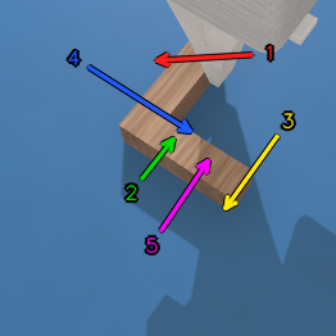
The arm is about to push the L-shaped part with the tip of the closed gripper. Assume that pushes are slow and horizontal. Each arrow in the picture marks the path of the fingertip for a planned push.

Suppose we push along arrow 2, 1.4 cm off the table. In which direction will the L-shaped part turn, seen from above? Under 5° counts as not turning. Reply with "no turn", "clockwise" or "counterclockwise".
no turn
